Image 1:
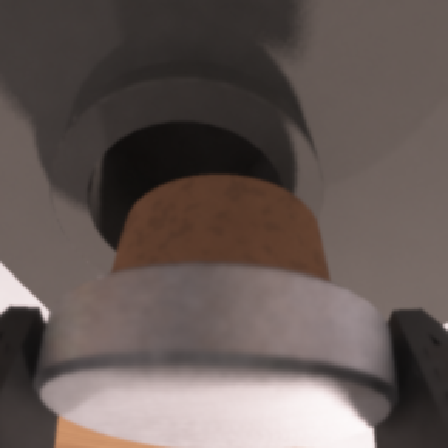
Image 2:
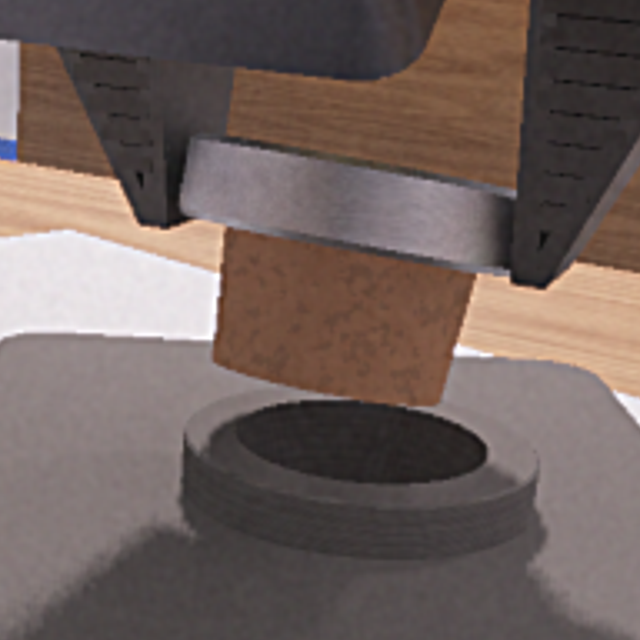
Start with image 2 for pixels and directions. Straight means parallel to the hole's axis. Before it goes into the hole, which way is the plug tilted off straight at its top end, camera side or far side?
Far side
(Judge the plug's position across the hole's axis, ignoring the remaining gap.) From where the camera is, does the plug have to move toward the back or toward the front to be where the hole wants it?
front
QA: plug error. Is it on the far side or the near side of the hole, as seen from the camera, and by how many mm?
Far side, 2.9 mm
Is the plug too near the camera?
No
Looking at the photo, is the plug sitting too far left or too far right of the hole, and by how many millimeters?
Too far left, 5.4 mm
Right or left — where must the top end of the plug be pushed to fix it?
It must be pushed to the left.
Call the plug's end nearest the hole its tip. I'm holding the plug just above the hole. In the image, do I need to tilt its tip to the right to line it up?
Yes
